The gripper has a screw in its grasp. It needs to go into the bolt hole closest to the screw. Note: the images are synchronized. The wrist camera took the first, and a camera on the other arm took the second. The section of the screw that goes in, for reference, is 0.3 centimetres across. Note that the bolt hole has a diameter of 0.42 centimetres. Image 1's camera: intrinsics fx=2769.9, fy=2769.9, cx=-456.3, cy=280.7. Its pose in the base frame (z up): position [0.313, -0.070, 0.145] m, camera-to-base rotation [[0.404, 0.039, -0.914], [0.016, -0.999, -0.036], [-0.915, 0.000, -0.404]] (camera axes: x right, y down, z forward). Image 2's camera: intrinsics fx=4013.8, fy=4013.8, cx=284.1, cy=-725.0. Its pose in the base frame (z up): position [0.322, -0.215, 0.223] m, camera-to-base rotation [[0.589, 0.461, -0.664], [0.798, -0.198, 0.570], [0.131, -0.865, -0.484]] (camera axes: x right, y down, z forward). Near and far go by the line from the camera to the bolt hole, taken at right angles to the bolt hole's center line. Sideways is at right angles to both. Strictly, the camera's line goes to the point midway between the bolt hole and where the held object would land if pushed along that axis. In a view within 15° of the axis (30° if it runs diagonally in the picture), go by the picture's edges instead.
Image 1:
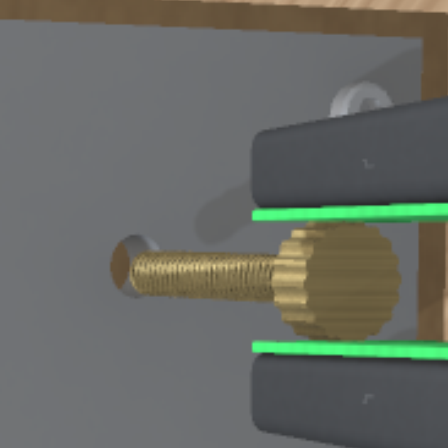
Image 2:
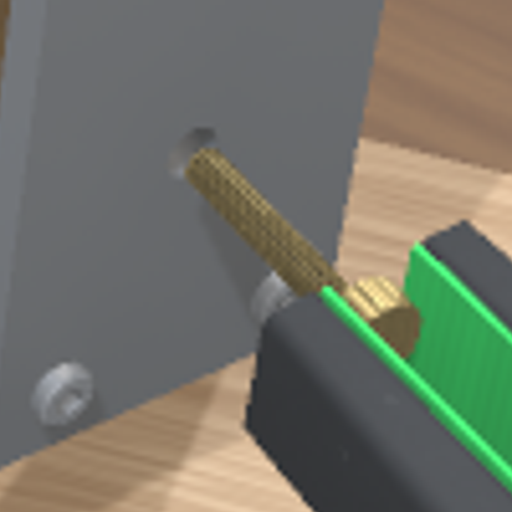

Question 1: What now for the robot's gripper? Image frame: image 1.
It's lined up and straight, so push it straight in.

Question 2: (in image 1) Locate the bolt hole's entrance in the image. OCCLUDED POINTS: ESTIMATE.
x=137, y=266

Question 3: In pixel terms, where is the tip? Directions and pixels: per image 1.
x=147, y=272

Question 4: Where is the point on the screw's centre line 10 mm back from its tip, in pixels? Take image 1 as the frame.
x=245, y=277

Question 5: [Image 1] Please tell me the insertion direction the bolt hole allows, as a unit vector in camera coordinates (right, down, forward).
[-0.40, -0.03, 0.91]

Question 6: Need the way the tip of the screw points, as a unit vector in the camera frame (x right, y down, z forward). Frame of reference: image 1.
[-0.40, -0.03, 0.91]

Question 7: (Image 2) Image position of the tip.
x=201, y=164

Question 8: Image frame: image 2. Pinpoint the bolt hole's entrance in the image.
x=192, y=152

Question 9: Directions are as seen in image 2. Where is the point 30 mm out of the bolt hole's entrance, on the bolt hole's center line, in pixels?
x=467, y=435

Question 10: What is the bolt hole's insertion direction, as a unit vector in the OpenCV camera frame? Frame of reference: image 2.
[-0.60, -0.46, 0.66]

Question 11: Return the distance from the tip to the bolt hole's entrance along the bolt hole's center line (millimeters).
1.5

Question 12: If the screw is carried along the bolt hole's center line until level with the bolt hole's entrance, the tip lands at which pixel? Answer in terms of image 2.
x=188, y=150

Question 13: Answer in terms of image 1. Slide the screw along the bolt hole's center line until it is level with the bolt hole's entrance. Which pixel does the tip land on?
x=132, y=272
